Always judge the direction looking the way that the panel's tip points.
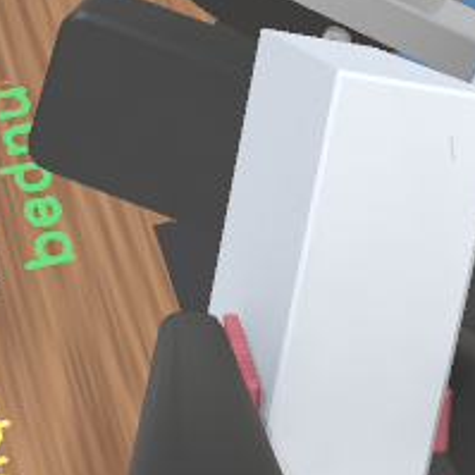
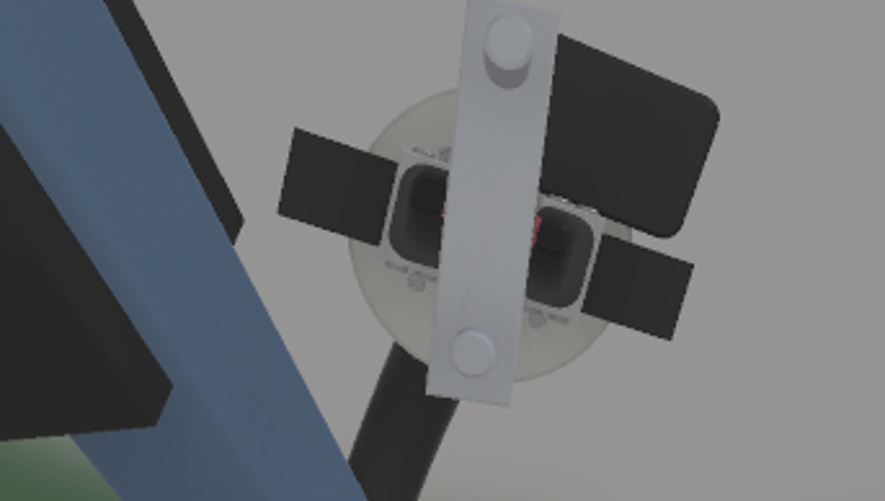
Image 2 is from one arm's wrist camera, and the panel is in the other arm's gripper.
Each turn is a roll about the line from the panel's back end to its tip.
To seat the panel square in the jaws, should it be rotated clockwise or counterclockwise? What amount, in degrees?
counterclockwise, 7.7°
